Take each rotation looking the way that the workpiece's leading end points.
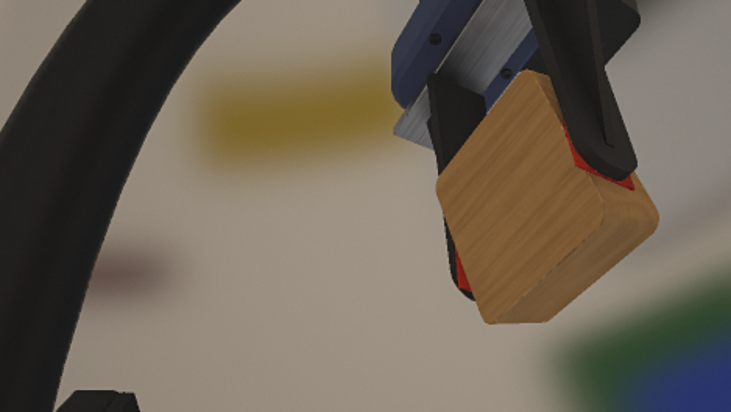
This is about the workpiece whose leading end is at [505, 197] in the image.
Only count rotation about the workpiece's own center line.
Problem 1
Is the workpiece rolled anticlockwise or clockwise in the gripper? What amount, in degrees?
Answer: 0.0°
